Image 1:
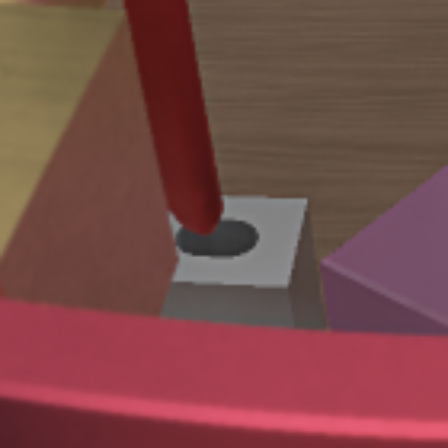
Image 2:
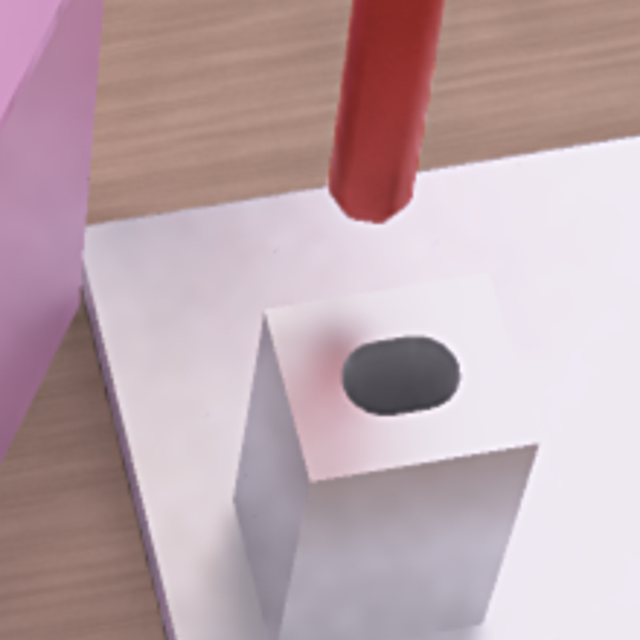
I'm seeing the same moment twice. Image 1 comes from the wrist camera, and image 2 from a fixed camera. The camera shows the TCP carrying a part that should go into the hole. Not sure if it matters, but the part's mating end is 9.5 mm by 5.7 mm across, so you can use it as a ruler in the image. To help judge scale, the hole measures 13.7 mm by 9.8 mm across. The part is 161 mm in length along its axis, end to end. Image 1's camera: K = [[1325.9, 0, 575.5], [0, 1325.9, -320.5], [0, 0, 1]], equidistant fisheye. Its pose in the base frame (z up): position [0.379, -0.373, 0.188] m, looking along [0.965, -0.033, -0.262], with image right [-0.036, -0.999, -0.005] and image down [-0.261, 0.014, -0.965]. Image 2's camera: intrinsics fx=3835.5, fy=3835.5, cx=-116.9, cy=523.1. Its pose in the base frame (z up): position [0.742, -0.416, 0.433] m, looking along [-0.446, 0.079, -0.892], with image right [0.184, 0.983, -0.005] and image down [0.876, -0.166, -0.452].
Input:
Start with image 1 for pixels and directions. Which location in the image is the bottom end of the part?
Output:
(198, 224)
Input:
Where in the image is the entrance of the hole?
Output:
(216, 237)
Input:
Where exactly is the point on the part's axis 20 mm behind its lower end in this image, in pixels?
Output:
(176, 118)
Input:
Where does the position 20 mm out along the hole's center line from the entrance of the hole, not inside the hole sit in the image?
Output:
(199, 137)
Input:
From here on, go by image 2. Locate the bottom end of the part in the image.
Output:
(367, 209)
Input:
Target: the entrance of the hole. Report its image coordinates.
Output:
(401, 375)
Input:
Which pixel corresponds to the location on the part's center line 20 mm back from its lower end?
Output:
(383, 101)
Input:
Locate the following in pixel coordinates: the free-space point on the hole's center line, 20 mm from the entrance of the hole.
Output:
(422, 286)
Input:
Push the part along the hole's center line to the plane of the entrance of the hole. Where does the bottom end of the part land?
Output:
(354, 273)
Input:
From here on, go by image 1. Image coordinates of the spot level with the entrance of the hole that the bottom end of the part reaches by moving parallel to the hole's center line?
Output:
(212, 295)
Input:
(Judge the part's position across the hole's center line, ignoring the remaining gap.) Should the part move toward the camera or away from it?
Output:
away
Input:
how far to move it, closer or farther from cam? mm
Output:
farther, 14 mm
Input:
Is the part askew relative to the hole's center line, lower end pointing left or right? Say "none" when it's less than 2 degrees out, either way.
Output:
none
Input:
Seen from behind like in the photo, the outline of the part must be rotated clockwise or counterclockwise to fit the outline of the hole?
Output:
counterclockwise
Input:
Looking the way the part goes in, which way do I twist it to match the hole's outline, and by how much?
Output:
Counterclockwise, 24°
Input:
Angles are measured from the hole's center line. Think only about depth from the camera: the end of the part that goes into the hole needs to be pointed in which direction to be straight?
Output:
Toward the camera
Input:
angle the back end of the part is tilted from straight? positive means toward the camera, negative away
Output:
+4°
